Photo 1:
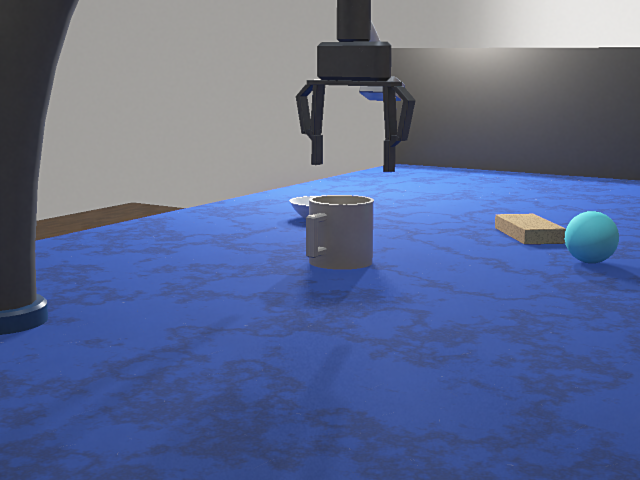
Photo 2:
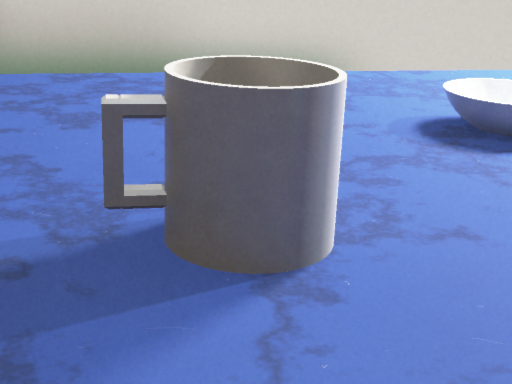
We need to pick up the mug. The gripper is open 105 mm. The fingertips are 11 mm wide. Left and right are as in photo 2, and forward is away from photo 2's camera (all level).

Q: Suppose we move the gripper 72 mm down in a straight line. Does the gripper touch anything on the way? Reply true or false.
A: true
